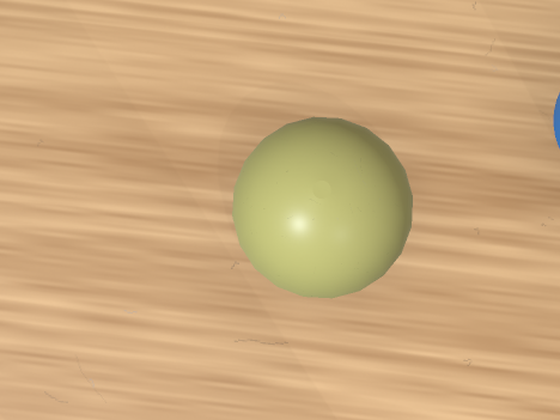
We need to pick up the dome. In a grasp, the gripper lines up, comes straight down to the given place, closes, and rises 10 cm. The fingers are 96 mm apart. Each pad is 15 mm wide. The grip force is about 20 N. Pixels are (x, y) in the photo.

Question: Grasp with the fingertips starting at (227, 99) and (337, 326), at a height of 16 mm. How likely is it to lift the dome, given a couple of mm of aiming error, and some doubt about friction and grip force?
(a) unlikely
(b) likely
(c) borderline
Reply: c
